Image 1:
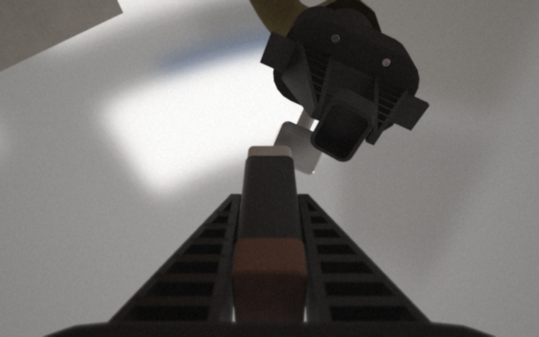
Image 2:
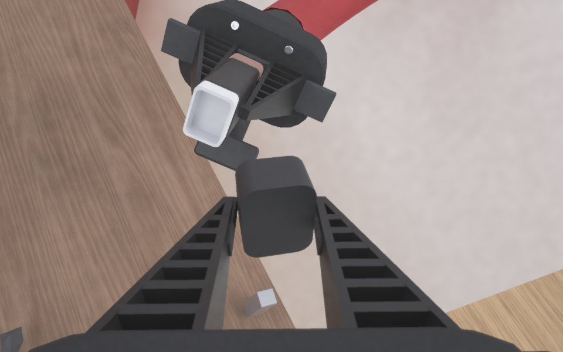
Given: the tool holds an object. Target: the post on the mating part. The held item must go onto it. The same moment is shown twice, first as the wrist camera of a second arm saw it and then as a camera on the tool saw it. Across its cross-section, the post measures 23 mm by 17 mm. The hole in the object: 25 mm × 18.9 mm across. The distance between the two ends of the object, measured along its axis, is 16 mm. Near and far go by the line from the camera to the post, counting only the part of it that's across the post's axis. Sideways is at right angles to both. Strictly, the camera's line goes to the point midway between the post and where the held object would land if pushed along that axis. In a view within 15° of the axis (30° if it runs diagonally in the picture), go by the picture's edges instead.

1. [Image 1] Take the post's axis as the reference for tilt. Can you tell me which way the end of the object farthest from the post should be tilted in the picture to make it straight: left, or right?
Left
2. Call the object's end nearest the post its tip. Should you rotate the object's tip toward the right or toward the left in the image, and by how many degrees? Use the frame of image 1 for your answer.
Toward the right, 21°
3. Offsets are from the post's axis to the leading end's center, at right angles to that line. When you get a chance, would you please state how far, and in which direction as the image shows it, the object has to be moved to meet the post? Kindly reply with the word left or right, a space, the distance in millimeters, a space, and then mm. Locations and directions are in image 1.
left 33.3 mm
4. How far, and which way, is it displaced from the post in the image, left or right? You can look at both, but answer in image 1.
33.3 mm right
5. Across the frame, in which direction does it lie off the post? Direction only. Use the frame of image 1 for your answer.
right
